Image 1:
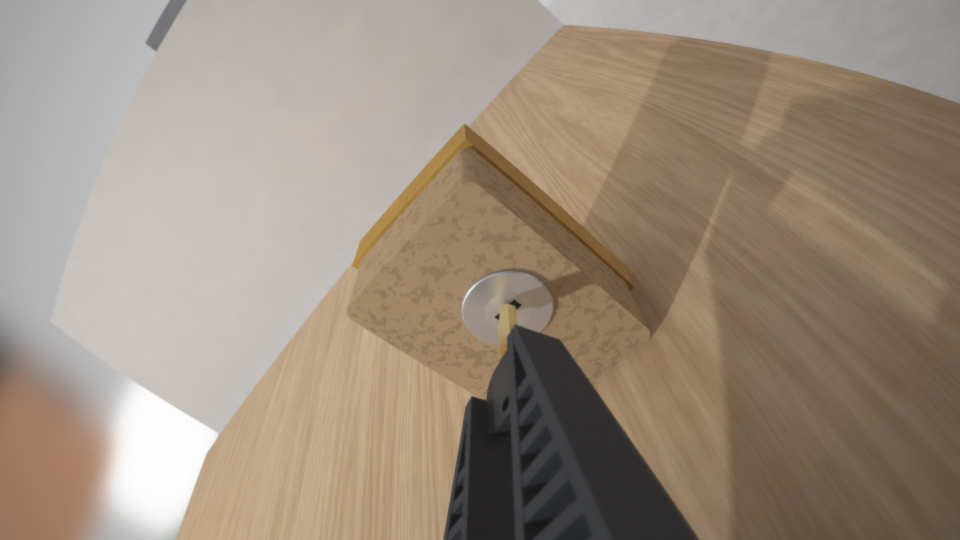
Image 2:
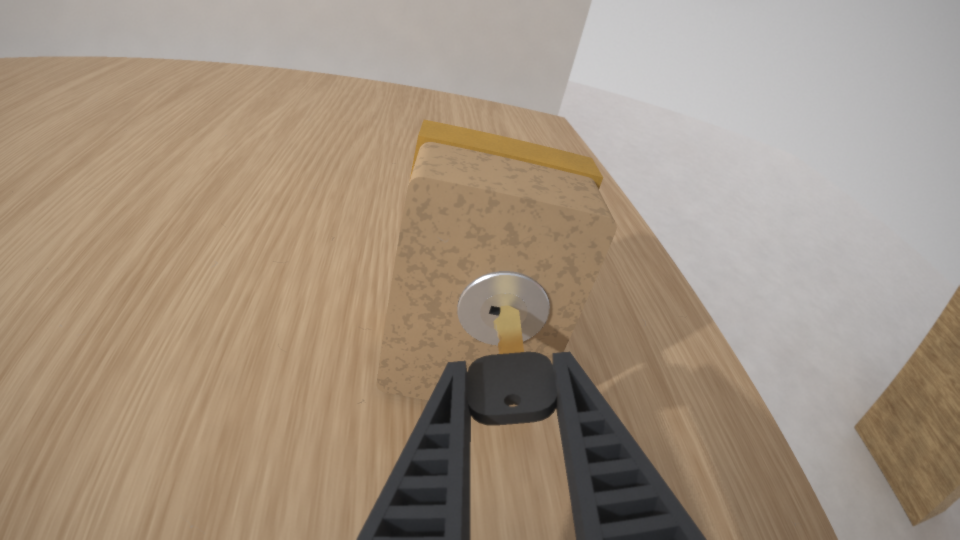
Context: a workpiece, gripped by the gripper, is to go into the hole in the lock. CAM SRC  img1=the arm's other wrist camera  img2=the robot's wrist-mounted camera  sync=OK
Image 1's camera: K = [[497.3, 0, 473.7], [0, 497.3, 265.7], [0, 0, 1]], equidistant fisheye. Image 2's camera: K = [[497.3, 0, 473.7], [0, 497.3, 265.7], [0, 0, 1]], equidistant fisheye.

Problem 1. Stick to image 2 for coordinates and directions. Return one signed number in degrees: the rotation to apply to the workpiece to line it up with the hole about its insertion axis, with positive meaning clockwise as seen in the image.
19

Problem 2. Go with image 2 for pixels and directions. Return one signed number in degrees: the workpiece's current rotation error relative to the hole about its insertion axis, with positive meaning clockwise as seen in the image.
-19

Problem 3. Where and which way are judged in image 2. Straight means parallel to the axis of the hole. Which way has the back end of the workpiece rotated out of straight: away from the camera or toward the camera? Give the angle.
Toward the camera, 3°

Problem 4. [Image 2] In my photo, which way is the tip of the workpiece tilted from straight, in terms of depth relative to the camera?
Away from the camera

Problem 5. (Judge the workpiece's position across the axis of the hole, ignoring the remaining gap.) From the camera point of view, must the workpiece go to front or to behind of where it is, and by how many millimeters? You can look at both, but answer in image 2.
To behind, 1 mm

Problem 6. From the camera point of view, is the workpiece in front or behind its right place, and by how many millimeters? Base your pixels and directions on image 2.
In front, 1 mm
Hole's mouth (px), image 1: (508, 311)
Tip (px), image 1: (504, 309)
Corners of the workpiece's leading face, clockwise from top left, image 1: (502, 304), (510, 307), (507, 313), (499, 311)
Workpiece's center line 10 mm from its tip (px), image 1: (506, 330)
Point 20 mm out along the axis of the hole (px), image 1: (515, 356)
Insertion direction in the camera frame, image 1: [-0.04, -0.53, 0.85]
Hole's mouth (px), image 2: (503, 312)
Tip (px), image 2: (504, 309)
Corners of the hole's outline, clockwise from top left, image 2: (491, 305), (519, 310), (516, 318), (488, 313)
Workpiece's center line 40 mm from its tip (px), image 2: (513, 409)
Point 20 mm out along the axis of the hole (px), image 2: (507, 359)
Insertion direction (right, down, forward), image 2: [0.00, -0.55, 0.84]
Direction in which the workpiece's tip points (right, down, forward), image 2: [0.00, -0.51, 0.86]
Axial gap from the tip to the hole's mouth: 0 mm
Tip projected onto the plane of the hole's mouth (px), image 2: (504, 308)
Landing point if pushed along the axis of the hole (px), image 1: (504, 308)
